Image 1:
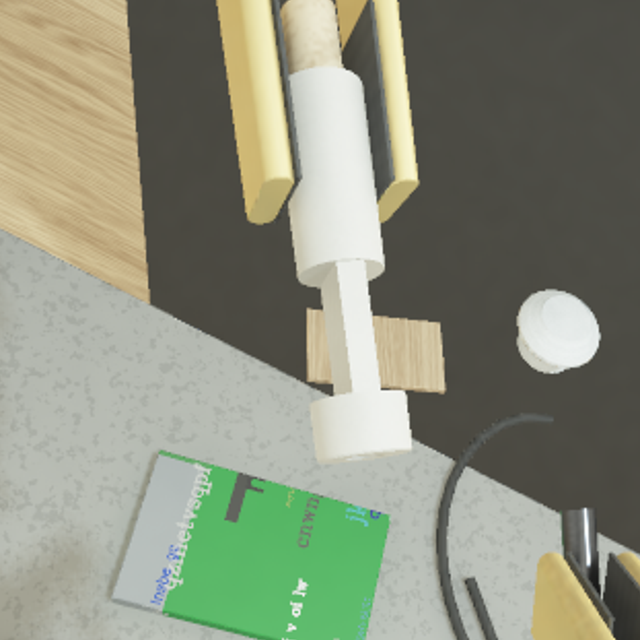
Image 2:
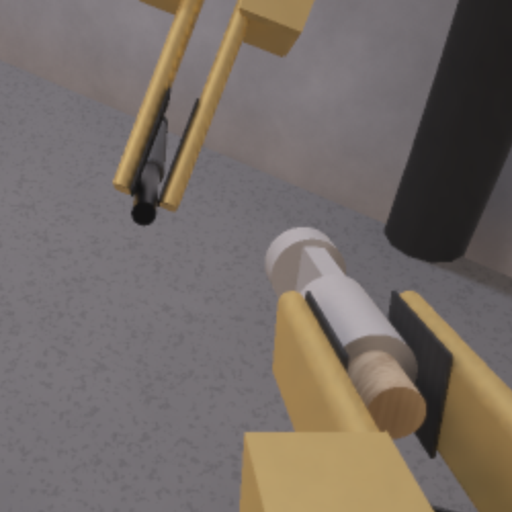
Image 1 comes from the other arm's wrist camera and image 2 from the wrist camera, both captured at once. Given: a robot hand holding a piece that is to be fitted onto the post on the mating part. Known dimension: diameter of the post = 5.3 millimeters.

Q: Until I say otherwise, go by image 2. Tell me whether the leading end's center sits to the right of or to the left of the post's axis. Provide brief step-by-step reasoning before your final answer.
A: Leading end at x=299, y=261, post at x=143, y=213
Gap along the axis ≈ 10.3 mm
Pushed straight on, it lands at x=292, y=245
Its miss has a component of 141.6 px to the right
Scale that way ≈ 4.77 px/mm
Offset = 141.6 / 4.77 = 29.7 mm
So: Right
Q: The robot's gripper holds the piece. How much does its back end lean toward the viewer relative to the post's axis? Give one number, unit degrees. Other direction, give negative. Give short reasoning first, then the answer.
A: Leading end at x=299, y=261
50 mm back along its center line: x=371, y=374
If it were straight, that would be at x=352, y=378
The difference has a component of 1.6 px toward the viewer
At about 6.27 px/mm, that's 1.6 / 6.27 = 0.3 mm
Its back end leans asin(0.3 / 50) = 0° that way
So: 0
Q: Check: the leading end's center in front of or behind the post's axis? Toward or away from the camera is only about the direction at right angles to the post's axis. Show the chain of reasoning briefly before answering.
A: Image 2: leading end at x=299, y=261, post at x=143, y=213
Image 1: leading end at x=364, y=457, post at x=577, y=509
Let g be the gap along the axis, d the offset away from image 2's camera, and s the offset to the right in image 2
s ≈ 29.7 mm
In image 2 it looks 4.7 mm out along the axis: 0.27 g + 0.91 d - 0.32 s = 4.7
In image 1 it looks 10.4 mm out along the axis: 1.0 g - 0.01 d + 0.01 s = 10.4
Solving: g = 10.2 mm, d = 12.6 mm
So: Behind
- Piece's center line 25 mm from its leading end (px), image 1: x=342, y=281
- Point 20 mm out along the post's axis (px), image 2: x=139, y=243
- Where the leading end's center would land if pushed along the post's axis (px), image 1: x=370, y=527
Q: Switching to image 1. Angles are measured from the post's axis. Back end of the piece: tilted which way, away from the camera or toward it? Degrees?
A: Toward the camera, 2°
